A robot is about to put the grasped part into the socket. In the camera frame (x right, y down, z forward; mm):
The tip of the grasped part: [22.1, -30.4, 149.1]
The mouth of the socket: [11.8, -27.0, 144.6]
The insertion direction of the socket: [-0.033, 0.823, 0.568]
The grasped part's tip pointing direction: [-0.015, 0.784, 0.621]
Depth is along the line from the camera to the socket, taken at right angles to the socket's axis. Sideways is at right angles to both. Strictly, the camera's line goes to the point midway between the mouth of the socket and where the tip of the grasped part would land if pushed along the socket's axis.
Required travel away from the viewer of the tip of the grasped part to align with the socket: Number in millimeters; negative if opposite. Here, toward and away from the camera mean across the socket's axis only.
-7.0
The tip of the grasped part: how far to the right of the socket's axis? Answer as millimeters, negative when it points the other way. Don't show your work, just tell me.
+9.4
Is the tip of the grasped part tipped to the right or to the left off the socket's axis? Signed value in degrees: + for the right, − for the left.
+1
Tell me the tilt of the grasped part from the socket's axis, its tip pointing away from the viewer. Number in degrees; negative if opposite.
+4
